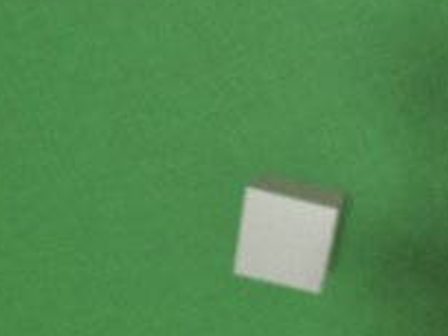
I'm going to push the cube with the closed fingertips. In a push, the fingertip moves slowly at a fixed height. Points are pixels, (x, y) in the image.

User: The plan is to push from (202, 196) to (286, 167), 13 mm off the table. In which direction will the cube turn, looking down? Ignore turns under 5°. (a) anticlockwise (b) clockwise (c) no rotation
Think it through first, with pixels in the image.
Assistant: In the image, it goes mostly right.
The center of mass is at (291, 231). Projected to the push's height, it's at (294, 227).
The push's line passes above the center of mass.
Pushing right, above the center of mass, turns it clockwise.
Answer: b
